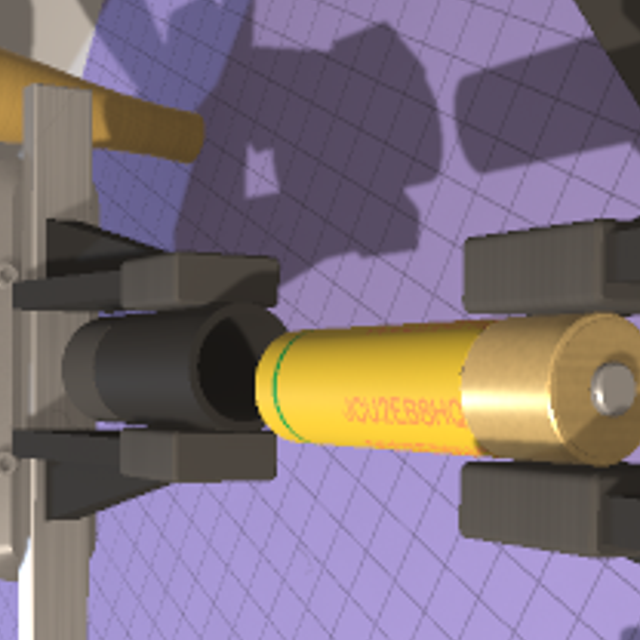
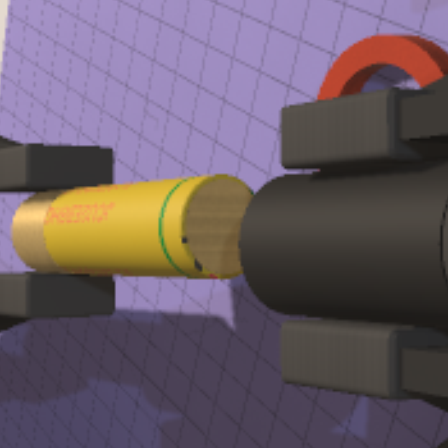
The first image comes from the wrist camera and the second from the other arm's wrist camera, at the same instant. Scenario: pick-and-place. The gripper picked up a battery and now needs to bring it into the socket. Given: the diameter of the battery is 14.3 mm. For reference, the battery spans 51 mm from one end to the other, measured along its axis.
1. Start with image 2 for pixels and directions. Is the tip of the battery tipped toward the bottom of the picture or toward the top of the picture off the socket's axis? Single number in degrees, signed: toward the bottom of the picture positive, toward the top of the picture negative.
0
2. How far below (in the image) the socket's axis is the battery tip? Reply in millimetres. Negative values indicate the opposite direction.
-2
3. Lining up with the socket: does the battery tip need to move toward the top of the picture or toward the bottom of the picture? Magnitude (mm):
down, 2 mm
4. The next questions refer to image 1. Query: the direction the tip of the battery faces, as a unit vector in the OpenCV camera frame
[-0.46, -0.02, 0.89]
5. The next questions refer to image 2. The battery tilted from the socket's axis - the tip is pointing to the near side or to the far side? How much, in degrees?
0 degrees
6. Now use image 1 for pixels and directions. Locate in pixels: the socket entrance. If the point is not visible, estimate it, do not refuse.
(244, 367)
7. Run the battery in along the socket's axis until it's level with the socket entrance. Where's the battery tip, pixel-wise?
(244, 385)
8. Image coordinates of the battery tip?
(301, 386)
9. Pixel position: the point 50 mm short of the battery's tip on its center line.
(607, 389)
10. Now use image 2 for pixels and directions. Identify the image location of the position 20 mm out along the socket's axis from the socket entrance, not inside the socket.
(196, 245)
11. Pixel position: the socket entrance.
(294, 244)
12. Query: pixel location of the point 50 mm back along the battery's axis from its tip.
(46, 232)
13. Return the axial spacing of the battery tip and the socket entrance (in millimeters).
14 mm
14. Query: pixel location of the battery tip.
(225, 226)
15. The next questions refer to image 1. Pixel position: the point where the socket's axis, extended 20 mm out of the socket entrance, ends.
(330, 366)
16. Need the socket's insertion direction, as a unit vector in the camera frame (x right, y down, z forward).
[-0.46, -0.02, 0.89]
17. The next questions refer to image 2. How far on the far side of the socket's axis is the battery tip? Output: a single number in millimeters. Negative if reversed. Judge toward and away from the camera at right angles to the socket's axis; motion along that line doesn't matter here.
0
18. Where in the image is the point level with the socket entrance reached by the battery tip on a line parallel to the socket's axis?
(294, 224)
